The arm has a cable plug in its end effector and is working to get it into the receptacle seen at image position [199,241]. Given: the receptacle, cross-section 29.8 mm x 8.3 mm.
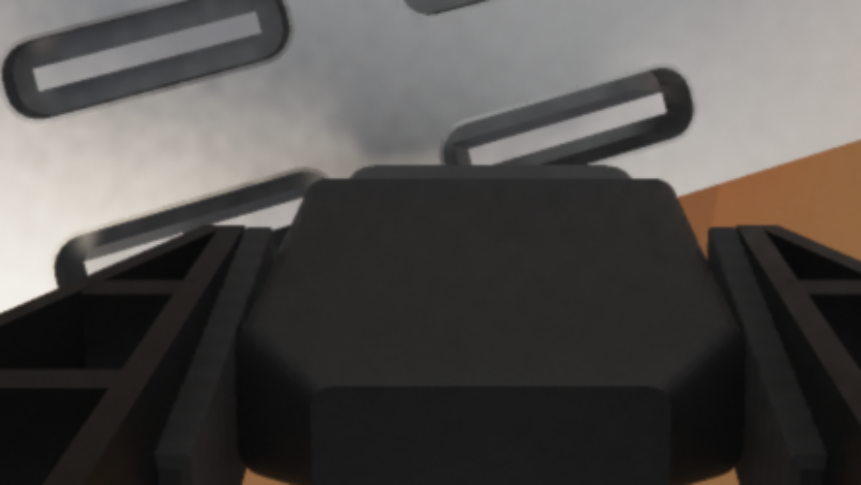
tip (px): (490, 203)
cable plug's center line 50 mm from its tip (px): (490, 440)
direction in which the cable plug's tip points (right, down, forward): [0.00, -0.14, 0.99]
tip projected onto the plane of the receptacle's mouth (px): (460, 187)
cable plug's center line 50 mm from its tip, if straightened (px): (667, 296)
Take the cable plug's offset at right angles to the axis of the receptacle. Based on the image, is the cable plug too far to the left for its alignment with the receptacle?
No
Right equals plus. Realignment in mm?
-28.2 mm
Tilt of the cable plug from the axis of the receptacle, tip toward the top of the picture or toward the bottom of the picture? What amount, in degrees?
up, 10.3°
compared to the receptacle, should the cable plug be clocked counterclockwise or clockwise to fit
counterclockwise
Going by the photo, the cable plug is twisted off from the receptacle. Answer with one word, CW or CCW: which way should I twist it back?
CCW
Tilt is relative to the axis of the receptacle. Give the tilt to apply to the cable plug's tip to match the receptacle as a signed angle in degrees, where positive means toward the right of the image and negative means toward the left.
-12.8°
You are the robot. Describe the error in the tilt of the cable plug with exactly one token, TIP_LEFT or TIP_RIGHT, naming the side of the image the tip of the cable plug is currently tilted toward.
TIP_RIGHT
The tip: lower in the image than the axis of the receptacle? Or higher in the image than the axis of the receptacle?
higher
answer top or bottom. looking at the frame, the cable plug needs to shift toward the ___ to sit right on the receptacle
bottom
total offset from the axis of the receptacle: 28.6 mm
